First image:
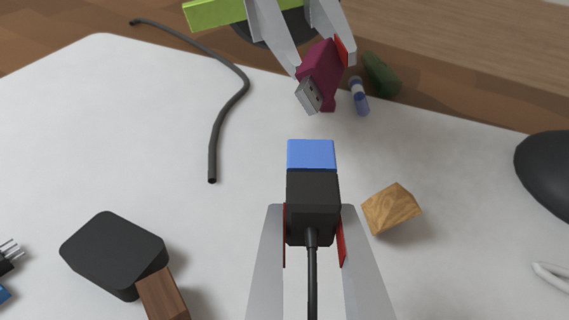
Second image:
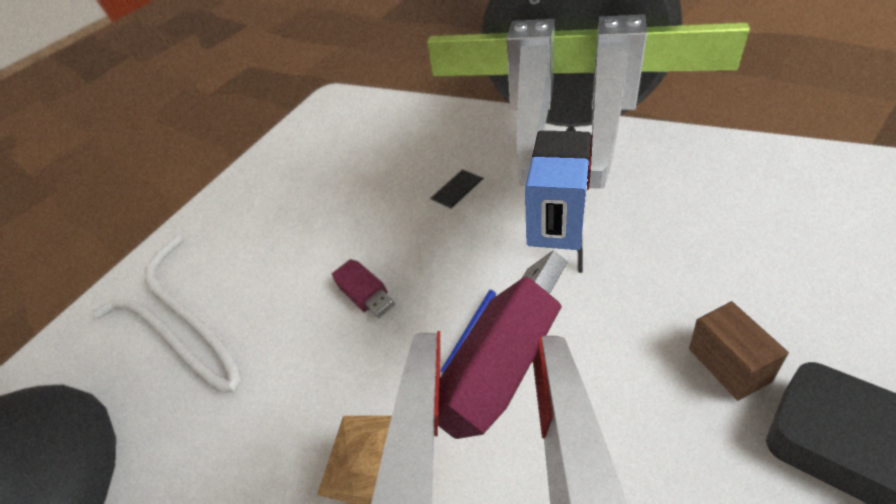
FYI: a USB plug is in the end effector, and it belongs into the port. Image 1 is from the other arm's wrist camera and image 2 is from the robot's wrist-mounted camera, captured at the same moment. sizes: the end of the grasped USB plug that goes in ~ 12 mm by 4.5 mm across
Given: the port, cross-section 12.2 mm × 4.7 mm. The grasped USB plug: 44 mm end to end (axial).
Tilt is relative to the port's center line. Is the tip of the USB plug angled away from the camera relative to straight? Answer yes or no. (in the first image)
no
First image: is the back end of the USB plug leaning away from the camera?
yes
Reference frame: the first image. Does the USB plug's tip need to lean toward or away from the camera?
It needs to lean away from the camera.
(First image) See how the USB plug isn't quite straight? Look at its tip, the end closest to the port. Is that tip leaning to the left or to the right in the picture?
Left
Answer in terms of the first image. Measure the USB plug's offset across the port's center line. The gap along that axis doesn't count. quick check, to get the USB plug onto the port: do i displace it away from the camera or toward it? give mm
away from the camera, 8.2 mm
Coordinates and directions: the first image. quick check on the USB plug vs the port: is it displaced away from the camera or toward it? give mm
toward the camera, 8.2 mm
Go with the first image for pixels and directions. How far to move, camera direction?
8.2 mm away from the camera.
